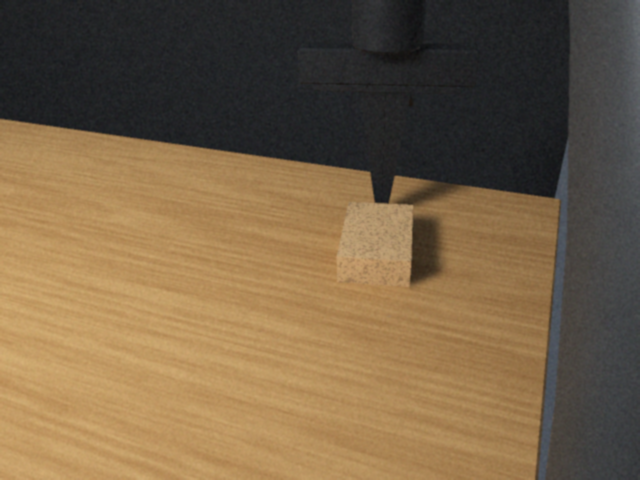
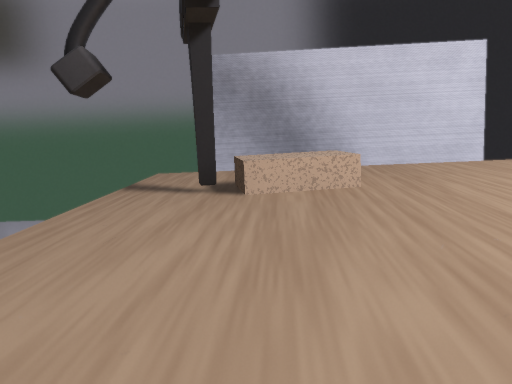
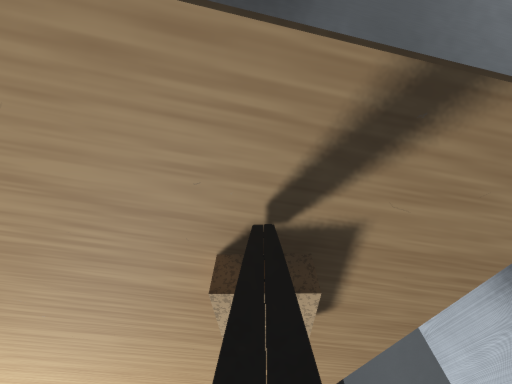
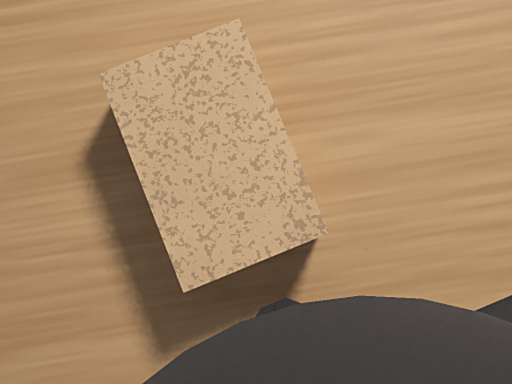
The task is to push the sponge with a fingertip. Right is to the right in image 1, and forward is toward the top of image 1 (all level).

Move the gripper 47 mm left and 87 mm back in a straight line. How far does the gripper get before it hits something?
About 21 mm
